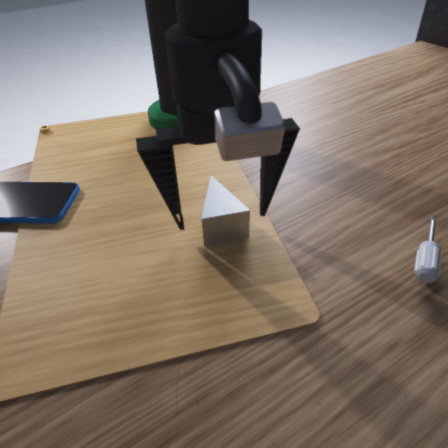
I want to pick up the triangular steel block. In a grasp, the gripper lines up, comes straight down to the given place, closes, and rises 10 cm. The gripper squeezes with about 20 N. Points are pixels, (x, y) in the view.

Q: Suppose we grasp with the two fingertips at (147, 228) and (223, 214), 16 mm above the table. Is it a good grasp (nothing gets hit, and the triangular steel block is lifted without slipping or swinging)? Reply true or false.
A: false
